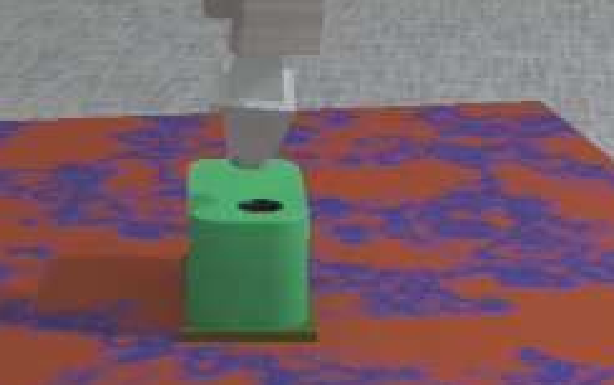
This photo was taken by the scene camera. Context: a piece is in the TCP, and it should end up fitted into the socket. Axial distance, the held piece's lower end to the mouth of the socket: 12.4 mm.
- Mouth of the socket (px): [260, 206]
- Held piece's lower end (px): [248, 162]
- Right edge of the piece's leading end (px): [268, 163]
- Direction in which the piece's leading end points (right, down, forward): [-0.06, 0.93, 0.35]
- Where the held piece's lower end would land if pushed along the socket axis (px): [248, 201]
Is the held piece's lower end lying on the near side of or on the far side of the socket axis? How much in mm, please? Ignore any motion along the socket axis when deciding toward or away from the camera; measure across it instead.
Can't tell exactly from this view: somewhere between 2 mm to the near side and 9 mm to the far side. I'd look again from closer, or from another side.
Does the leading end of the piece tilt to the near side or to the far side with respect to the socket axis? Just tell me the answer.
Far side
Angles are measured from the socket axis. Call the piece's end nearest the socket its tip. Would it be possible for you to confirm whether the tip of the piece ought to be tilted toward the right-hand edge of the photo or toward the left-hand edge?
It ought to be tilted toward the right-hand edge.
